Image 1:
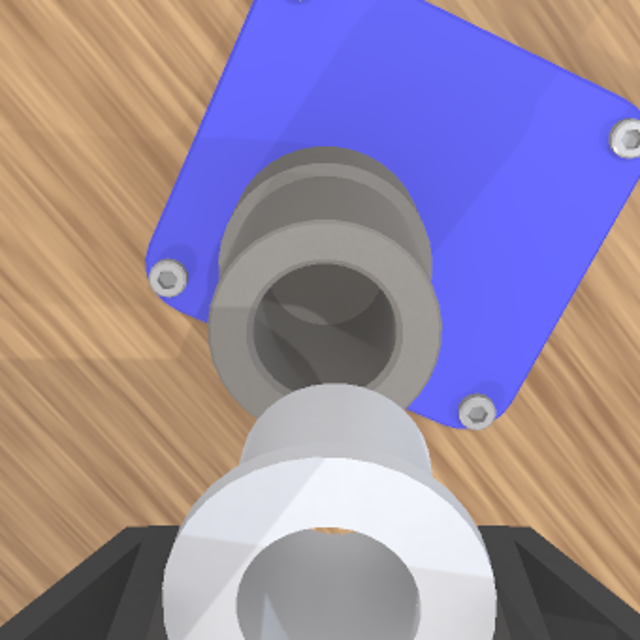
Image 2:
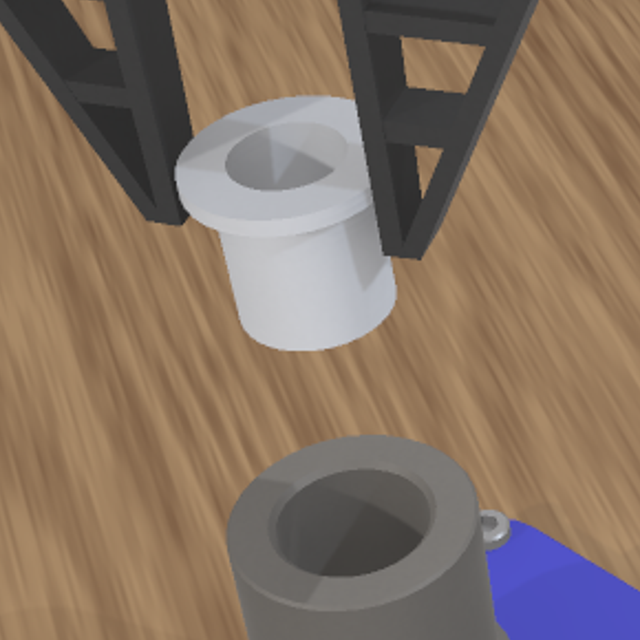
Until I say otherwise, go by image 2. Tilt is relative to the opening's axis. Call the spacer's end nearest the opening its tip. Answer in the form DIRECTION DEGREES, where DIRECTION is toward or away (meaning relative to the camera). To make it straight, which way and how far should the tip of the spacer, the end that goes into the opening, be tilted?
away 1.8

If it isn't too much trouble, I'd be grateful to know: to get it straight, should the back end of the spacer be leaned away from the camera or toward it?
Toward

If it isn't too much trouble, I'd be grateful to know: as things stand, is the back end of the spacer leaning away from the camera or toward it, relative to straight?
Away

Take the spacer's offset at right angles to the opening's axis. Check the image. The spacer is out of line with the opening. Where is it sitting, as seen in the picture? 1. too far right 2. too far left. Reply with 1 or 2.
1

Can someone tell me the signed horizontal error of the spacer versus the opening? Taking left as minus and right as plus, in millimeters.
+0.7 mm

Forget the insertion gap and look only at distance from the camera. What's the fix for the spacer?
Move it away from the camera.
